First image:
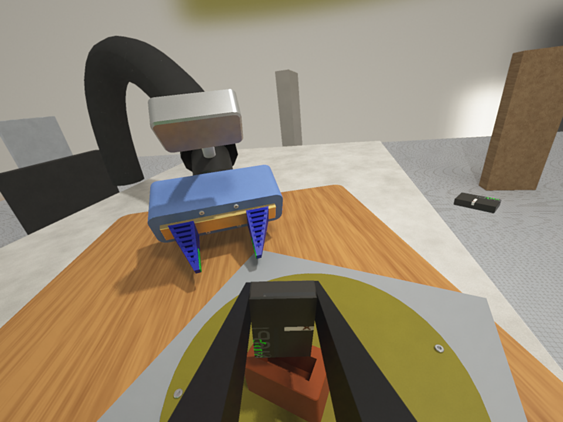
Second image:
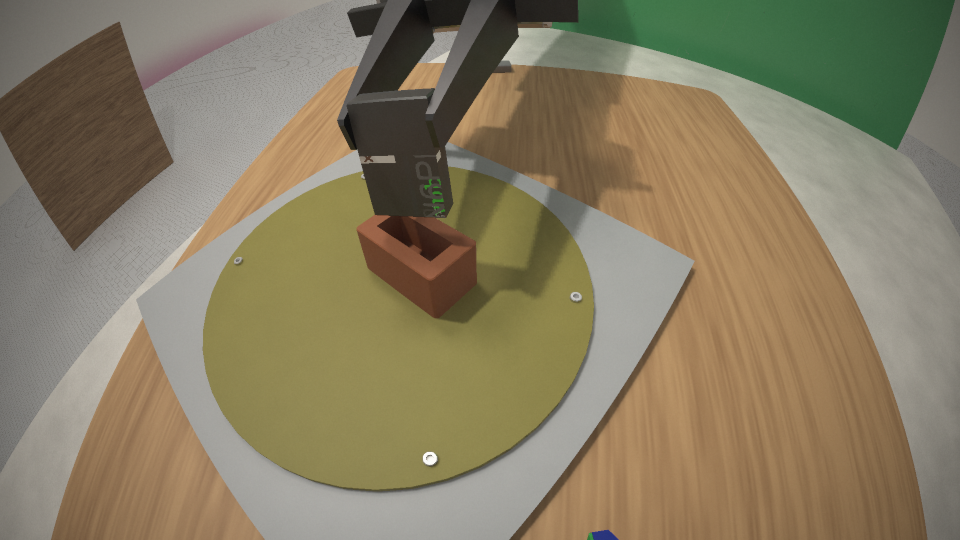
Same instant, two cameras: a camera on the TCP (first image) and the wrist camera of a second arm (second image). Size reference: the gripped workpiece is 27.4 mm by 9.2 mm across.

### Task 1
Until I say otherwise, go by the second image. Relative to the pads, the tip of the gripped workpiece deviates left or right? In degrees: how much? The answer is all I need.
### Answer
0°

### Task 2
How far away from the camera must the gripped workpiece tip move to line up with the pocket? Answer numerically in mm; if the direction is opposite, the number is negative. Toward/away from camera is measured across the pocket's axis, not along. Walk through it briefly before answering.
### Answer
The second image: tip at (413, 210), pocket at (413, 234)
The first image: tip at (282, 348), pocket at (286, 358)
Let g be the gap along the axis, d the offset away from the second image's camera, and s the offset to the right in the second image
s ≈ 1.6 mm
In the second image it looks 8.5 mm out along the axis: 0.74 g + 0.67 d = 8.5
In the first image it looks 4.5 mm out along the axis: 0.55 g - 0.79 d - 0.27 s = 4.5
Solving: g = 10.5 mm, d = 1.1 mm
So: -1.1

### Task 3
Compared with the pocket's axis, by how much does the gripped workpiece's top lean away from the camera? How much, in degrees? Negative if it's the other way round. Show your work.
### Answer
If it were straight, the gripped workpiece would be seen about 51° from end-on
It's seen about 58° from end-on
Its top leans 58 - 51 = 7° away from the camera, so its tip points towards the camera
So: 7

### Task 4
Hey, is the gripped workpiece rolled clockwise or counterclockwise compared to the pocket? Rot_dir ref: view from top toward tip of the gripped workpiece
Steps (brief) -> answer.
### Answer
Across its tip, its midline runs from (381, 209) to (448, 211)
Matched to the pocket, that would run from (391, 200) to (439, 221)
So it's rolled about 28° counterclockwise
So: Counterclockwise

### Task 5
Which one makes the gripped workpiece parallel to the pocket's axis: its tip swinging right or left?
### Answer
Left

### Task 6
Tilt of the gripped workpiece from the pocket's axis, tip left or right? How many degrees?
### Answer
3° right
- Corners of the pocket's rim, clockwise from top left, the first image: (267, 339), (316, 358), (309, 381), (256, 357)
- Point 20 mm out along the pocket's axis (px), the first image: (282, 332)
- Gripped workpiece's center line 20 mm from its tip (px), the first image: (282, 323)
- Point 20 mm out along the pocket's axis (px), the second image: (406, 191)
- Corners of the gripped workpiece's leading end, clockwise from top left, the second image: (385, 203), (451, 205), (445, 218), (377, 215)
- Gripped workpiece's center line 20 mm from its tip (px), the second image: (403, 161)
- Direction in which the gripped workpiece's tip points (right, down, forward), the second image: [0.09, 0.75, 0.66]
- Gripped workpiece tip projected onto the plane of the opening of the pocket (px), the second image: (417, 231)
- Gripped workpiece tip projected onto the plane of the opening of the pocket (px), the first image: (284, 361)
